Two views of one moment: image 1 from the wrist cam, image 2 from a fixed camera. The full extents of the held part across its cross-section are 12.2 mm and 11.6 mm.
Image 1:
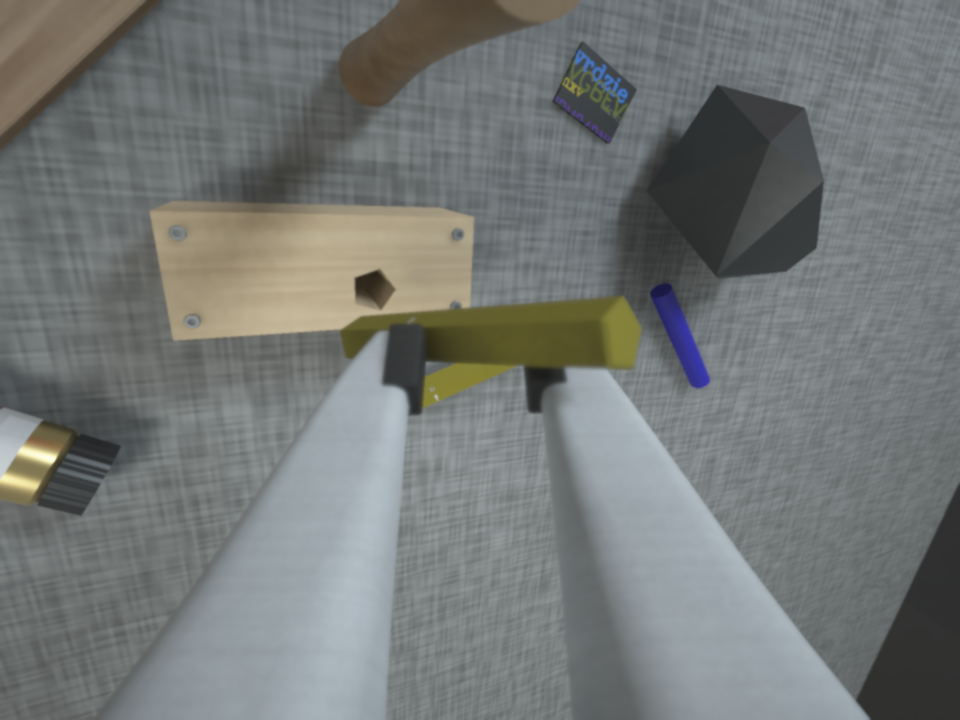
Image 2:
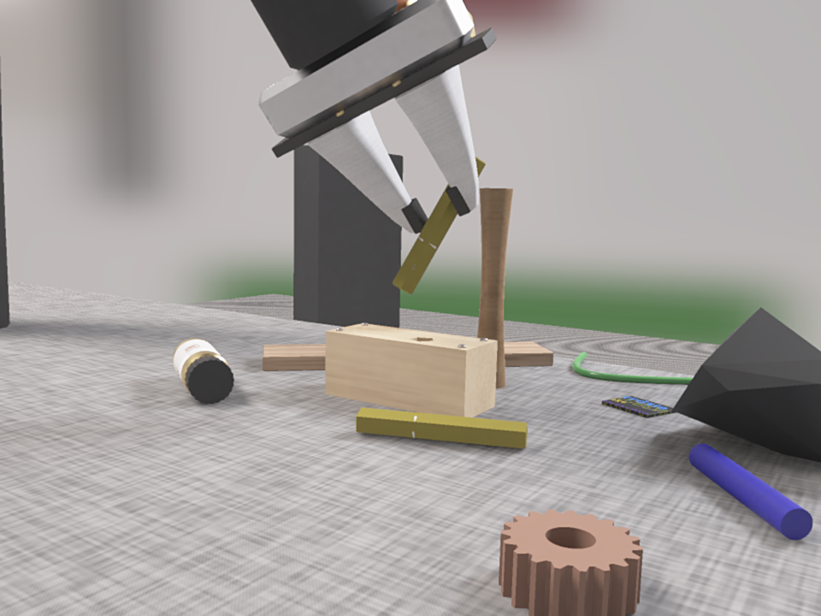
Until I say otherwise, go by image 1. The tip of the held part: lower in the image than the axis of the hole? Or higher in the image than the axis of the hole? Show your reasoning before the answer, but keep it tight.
Tip at (358, 339), hole at (373, 290)
Gap along the axis ≈ 26.9 mm
Pushed straight in, it lands at (344, 313)
Its miss has a component of 19.7 px toward the bottom of the picture
Scale that way ≈ 3.07 px/mm
Offset = 19.7 / 3.07 = 6.4 mm
Answer: lower
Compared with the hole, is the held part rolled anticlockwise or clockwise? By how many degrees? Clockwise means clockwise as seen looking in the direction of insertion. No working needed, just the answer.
anticlockwise, 6 degrees
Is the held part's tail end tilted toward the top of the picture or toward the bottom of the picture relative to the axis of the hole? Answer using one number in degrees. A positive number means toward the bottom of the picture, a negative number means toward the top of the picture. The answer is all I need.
-14
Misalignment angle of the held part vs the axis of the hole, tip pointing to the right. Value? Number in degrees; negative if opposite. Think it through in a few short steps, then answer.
Tip at (358, 339)
50 mm back along its center line: (492, 338)
If it were straight, that would be at (403, 426)
The difference has a component of 102.5 px to the right
At about 5.09 px/mm, that's 102.5 / 5.09 = 20.1 mm
Its tail end leans asin(20.1 / 50) = 24° that way, so its tip points to the left
Answer: -24
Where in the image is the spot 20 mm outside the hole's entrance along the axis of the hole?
(386, 306)
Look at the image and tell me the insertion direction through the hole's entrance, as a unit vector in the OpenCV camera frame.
[-0.39, -0.34, 0.86]
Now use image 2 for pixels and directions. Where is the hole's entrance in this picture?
(422, 339)
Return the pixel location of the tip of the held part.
(402, 289)
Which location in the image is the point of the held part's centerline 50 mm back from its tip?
(448, 206)
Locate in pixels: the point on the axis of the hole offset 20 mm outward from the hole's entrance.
(423, 302)
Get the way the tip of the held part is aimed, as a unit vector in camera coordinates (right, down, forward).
[-0.49, 0.86, 0.10]
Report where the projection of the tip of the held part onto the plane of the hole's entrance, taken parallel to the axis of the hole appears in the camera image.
(401, 339)
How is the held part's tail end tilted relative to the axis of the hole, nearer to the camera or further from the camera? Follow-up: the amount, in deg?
further, 1 degree
